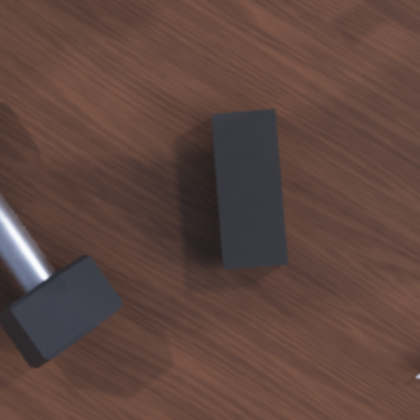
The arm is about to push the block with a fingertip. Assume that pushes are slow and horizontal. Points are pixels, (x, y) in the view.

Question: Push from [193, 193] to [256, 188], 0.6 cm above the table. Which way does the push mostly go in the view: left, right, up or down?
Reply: right

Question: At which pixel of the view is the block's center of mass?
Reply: [249, 189]

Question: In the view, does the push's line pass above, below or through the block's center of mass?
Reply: Through it

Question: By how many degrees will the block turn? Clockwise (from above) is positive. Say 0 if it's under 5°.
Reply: 0
